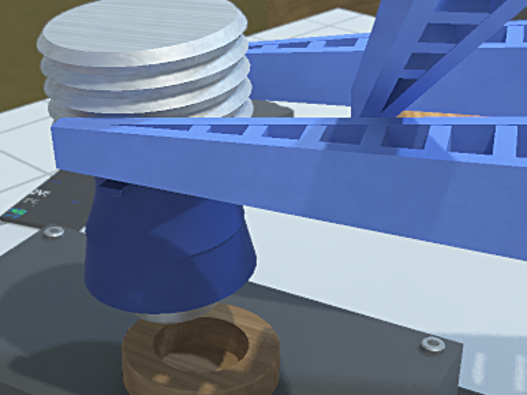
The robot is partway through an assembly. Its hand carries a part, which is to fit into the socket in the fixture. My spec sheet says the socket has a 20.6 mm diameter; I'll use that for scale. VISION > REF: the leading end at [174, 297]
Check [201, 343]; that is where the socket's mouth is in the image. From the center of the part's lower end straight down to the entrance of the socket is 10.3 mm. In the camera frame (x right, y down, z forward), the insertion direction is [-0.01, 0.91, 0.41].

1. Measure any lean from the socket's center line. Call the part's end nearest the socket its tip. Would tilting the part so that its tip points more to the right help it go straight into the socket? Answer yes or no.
no

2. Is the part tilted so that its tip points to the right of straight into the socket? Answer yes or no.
yes

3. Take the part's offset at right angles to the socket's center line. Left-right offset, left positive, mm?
5.6 mm

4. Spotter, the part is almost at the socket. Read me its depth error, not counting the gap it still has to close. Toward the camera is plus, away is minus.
-2.0 mm

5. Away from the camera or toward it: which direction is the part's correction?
Toward the camera.

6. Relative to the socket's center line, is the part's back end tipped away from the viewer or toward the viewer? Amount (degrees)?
1 degree toward
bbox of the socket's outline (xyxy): [153, 317, 248, 372]
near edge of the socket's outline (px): [201, 372]
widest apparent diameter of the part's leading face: 92 px
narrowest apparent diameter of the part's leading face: 50 px
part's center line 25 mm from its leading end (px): [161, 191]
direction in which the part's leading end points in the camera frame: [0.08, 0.90, 0.42]
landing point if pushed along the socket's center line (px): [174, 338]
